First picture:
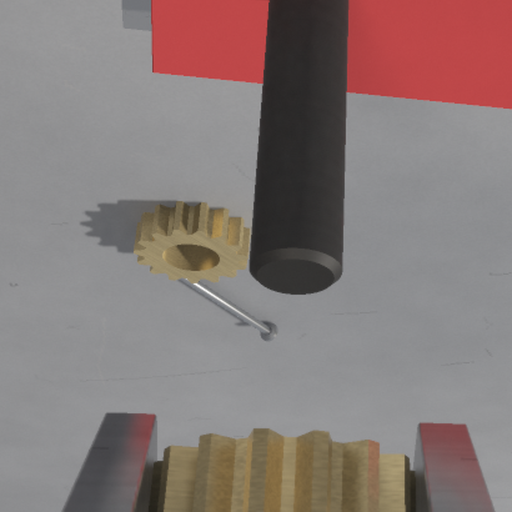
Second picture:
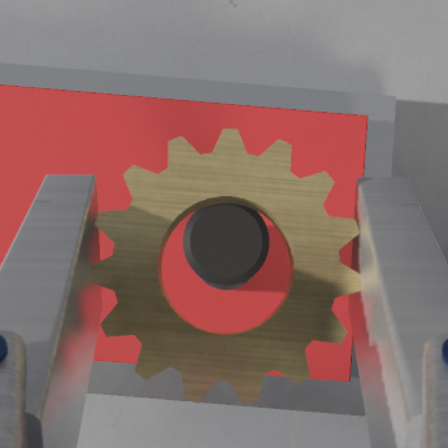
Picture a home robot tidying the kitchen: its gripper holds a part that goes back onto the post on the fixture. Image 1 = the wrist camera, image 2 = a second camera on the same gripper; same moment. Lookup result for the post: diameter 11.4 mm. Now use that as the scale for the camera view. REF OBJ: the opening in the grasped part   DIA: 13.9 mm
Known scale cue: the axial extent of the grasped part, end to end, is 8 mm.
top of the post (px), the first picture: (295, 277)
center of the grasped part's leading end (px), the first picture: (285, 472)
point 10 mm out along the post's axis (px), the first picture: (291, 354)
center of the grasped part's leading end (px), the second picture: (225, 267)
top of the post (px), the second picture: (226, 241)
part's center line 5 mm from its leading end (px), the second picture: (226, 265)
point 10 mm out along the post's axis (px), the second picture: (226, 236)
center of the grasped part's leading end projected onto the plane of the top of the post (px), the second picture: (225, 273)
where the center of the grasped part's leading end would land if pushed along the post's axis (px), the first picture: (296, 261)
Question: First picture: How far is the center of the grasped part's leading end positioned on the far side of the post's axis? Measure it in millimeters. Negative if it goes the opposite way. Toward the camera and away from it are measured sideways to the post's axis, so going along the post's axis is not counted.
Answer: -4
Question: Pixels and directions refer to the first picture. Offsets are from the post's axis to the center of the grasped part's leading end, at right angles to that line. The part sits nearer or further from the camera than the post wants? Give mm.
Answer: Nearer, 4 mm.
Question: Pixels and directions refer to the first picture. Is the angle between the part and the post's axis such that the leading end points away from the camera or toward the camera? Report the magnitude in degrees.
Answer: 0°
